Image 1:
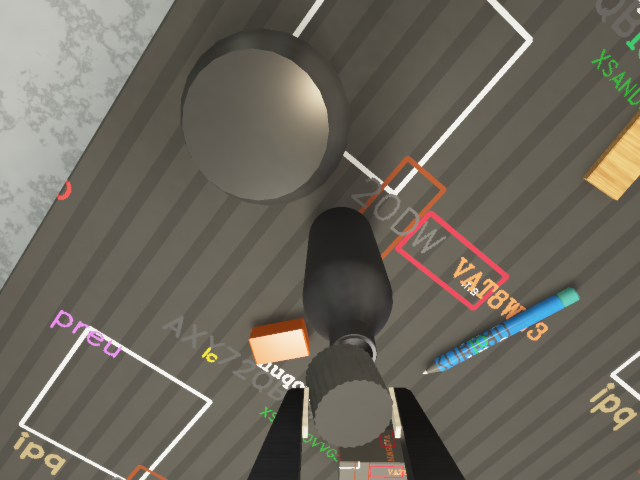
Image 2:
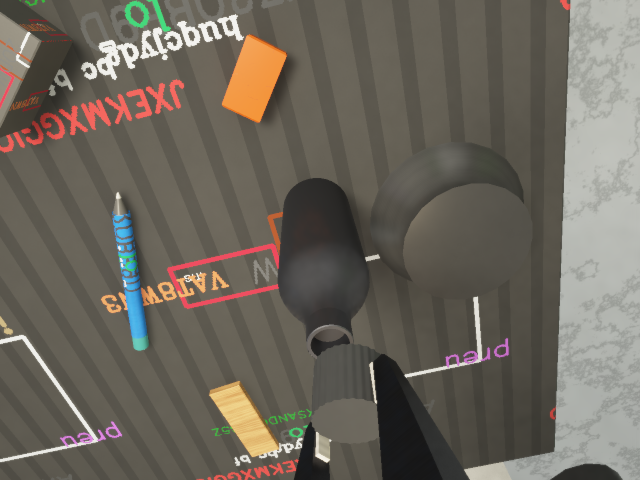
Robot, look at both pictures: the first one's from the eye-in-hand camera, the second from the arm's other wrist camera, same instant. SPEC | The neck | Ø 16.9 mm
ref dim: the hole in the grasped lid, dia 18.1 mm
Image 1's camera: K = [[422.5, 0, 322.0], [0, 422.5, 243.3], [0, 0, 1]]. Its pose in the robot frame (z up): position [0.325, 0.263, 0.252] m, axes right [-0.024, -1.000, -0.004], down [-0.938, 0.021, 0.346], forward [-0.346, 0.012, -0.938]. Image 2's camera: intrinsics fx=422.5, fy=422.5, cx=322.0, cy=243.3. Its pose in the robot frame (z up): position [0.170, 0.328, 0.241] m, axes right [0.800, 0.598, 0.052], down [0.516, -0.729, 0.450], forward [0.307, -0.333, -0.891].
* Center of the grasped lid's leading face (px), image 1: (340,374)
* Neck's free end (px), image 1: (353,355)
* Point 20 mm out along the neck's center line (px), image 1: (357,393)
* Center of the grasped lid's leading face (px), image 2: (349,367)
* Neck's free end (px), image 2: (330,344)
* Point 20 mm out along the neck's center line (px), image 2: (334,387)
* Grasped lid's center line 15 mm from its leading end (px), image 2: (351,410)
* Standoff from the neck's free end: 14 mm
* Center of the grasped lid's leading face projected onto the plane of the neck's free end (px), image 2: (345,338)
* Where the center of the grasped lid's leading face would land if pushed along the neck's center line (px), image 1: (339,348)

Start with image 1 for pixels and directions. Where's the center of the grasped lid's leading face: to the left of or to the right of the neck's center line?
Left

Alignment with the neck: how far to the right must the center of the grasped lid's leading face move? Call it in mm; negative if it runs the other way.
5

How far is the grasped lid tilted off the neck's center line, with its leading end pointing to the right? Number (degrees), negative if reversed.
-10

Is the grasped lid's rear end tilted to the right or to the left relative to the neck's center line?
Right

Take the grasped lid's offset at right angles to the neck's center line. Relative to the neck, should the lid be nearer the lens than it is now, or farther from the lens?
Farther

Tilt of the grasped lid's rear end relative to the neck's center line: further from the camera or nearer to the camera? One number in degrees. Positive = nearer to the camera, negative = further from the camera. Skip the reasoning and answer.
1

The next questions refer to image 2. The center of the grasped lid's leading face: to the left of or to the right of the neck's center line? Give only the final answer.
Right
